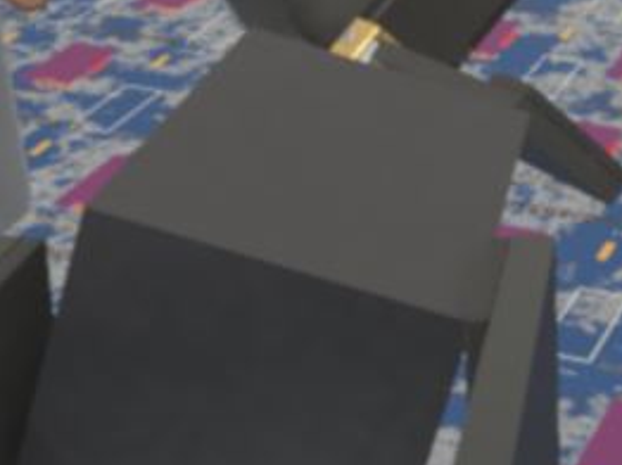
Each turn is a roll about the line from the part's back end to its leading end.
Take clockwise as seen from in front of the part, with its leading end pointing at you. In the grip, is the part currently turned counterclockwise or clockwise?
Counterclockwise
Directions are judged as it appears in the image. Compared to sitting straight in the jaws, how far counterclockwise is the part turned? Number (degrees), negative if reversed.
-18
